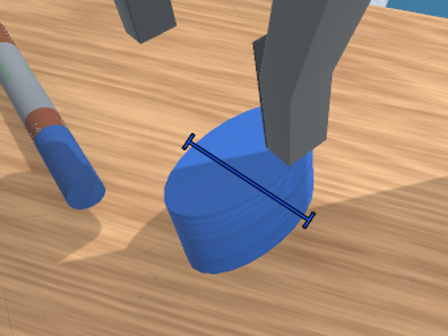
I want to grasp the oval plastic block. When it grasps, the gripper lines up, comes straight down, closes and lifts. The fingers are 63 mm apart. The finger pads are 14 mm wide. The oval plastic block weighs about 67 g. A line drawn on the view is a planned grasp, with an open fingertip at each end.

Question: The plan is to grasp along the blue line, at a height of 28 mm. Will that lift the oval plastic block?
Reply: Yes.
